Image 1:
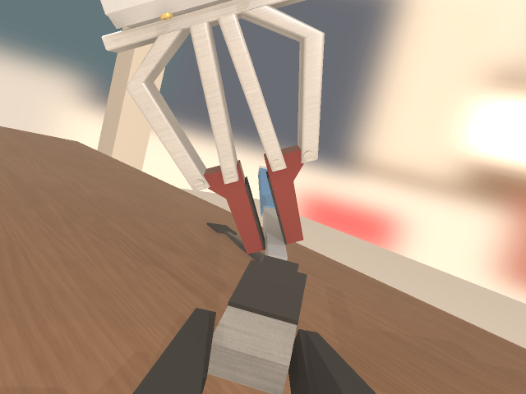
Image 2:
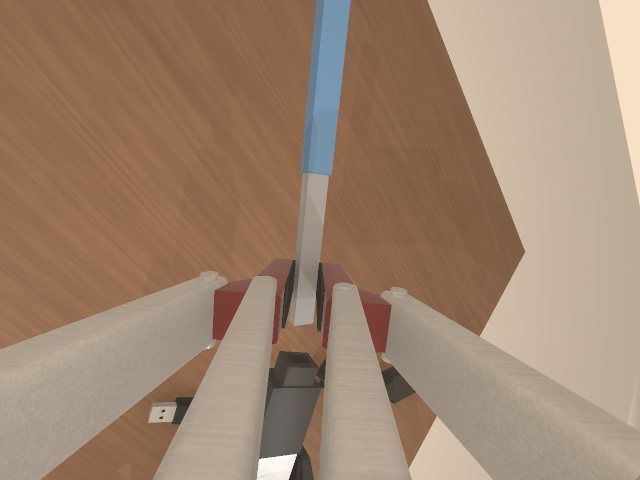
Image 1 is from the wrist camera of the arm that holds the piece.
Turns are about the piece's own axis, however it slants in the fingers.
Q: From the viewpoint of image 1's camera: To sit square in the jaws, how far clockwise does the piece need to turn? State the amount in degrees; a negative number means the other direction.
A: 5
